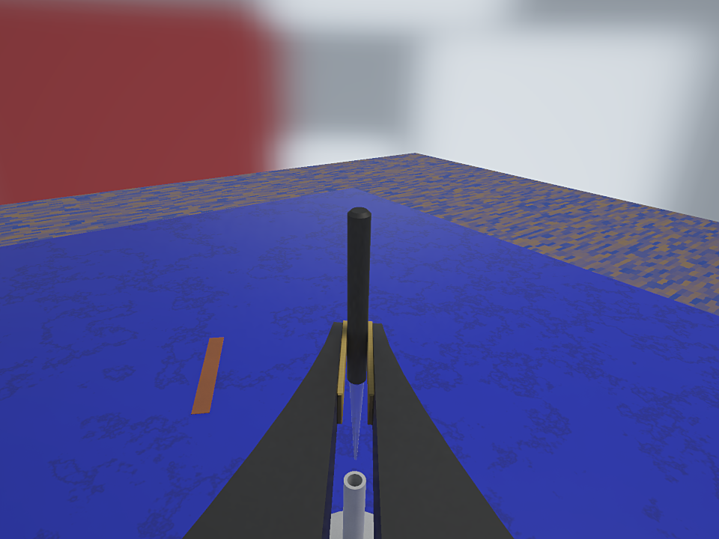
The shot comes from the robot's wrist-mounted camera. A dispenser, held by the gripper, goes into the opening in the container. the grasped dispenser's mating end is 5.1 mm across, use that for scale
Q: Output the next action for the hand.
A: Tilt the dispenser's upper end 5.8° further from the camera, pivoting on its leading end. Shift the dispenser 0.9 mm further from the camera. Then push it straight in.
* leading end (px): (355, 458)
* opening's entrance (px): (354, 480)
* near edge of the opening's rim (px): (354, 486)
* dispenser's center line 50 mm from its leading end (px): (357, 357)
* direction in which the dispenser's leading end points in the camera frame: [-0.01, 0.87, 0.50]

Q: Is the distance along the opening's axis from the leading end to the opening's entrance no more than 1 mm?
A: no
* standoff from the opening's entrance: 12.0 mm
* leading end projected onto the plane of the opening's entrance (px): (354, 481)
